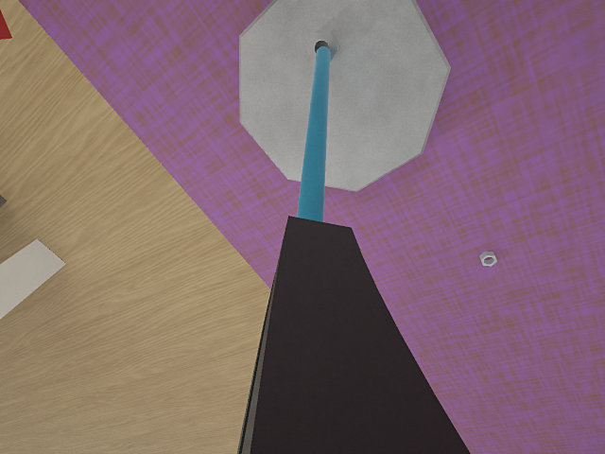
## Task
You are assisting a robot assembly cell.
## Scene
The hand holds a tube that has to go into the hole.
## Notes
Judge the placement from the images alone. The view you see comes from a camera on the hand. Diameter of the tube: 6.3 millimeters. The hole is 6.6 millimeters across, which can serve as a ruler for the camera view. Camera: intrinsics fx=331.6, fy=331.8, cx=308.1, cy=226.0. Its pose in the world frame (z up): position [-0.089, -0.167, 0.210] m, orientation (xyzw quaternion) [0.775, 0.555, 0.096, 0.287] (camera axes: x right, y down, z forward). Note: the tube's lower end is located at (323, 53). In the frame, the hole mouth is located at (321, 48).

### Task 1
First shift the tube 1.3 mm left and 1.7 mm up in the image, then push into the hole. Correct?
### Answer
No. Tilt the tube's rear end 6° left and 13° up in the image, pivoting on its leading end. Then make that move, and slide it straight in.
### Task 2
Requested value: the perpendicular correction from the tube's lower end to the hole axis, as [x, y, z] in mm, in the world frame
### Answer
[-2.0, -0.6, 0.0]
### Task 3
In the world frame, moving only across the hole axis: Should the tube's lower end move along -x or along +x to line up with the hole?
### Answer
-x
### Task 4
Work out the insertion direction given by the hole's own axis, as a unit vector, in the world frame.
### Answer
[0.00, 0.00, -1.00]
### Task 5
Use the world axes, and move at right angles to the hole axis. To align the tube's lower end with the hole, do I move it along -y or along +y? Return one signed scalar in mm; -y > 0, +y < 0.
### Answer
+0.6
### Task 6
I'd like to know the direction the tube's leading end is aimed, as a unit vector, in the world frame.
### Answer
[-0.24, -0.02, -0.97]
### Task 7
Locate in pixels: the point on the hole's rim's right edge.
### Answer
(328, 48)
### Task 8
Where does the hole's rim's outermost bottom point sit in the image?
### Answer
(321, 56)
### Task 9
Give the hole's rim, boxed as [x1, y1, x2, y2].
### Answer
[314, 40, 328, 56]
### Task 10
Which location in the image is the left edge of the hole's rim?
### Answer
(314, 48)
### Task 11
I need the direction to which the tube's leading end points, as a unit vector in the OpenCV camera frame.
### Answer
[0.06, -0.73, 0.68]
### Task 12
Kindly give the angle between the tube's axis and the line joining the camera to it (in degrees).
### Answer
19
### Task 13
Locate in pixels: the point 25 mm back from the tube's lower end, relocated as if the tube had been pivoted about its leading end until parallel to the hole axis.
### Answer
(314, 62)
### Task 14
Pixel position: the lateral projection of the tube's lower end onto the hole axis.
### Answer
(320, 49)
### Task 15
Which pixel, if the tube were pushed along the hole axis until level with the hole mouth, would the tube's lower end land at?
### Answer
(324, 52)
